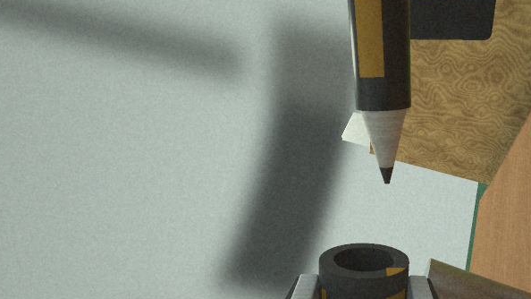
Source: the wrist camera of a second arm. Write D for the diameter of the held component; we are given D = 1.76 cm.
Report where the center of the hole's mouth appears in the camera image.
[364, 258]
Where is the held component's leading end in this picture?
[387, 183]
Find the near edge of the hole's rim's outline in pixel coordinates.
[363, 271]
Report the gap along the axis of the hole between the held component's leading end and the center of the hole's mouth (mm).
30 mm
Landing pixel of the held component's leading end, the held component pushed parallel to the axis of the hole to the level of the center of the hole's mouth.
[383, 263]
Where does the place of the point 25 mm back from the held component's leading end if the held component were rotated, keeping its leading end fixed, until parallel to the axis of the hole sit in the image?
[390, 108]
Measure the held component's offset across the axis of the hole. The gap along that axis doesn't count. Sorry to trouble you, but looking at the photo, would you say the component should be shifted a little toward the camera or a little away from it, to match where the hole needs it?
away
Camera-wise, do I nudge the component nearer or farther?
farther
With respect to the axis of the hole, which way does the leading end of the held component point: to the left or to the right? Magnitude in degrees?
right, 5.2°
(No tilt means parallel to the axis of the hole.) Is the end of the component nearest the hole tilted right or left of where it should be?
right
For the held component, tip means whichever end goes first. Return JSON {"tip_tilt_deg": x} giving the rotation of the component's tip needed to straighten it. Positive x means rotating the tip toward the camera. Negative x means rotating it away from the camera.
{"tip_tilt_deg": 9.6}
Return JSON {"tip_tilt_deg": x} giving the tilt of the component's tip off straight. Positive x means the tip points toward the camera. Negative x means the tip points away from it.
{"tip_tilt_deg": -9.6}
